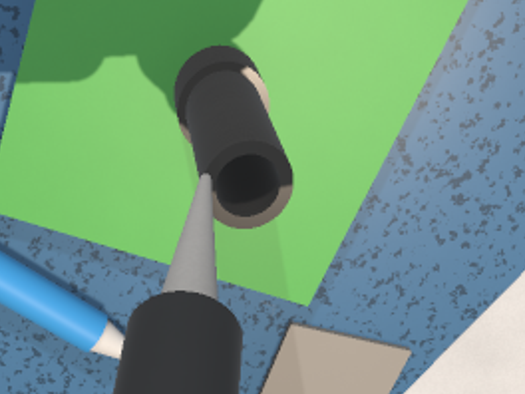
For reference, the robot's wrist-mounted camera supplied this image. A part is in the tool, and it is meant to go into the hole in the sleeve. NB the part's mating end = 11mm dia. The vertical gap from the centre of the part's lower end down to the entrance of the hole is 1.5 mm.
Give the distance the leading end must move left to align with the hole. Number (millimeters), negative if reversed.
-7.3
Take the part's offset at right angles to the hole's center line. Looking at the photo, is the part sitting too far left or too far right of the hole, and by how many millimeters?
Too far left, 7.3 mm
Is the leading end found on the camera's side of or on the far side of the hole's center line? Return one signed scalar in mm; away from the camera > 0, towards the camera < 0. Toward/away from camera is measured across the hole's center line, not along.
-4.6
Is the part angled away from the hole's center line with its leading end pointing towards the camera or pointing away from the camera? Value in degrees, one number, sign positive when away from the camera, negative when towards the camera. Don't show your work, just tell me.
-6
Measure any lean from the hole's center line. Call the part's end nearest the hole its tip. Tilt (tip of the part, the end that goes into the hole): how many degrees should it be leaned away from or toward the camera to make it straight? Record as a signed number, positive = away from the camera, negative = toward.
6°
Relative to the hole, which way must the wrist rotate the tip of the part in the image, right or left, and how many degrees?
Left, 11 degrees
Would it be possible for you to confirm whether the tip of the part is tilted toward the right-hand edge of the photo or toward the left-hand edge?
It is tilted toward the right-hand edge.
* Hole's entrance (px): (247, 186)
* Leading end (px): (205, 179)
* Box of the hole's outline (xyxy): [215, 154, 280, 216]
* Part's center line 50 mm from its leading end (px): (181, 355)
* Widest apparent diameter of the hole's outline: 67 px
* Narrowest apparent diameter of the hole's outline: 60 px
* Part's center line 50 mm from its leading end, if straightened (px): (235, 311)
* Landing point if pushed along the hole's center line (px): (204, 176)
